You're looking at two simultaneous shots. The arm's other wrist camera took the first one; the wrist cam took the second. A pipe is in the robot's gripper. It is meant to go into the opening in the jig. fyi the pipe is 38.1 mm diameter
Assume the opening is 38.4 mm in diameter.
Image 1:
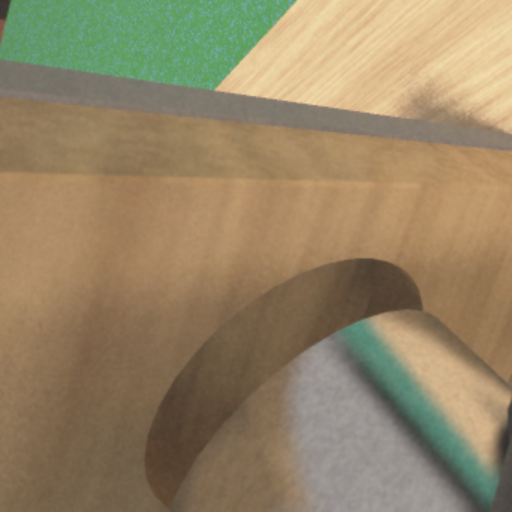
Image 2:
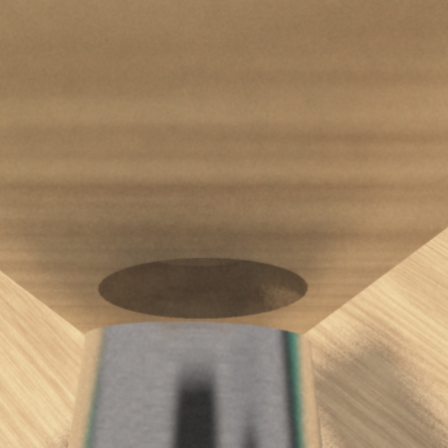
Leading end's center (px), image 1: [333, 443]
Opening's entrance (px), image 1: [307, 386]
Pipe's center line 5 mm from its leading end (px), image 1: [357, 475]
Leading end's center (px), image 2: [197, 343]
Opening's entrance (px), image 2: [202, 295]
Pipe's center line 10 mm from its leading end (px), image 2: [195, 408]
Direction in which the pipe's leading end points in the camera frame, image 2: [0.03, -0.88, 0.46]
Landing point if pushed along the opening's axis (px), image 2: [196, 293]
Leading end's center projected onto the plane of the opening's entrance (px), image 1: [297, 395]
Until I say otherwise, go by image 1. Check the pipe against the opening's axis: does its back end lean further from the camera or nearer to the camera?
Further
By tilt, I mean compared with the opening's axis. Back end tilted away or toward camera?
away
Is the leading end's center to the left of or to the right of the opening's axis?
Left
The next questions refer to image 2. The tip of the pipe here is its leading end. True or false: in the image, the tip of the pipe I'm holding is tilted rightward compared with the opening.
True
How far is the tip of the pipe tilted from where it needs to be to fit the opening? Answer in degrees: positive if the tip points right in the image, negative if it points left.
+2°
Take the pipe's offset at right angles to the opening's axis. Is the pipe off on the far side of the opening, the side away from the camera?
No
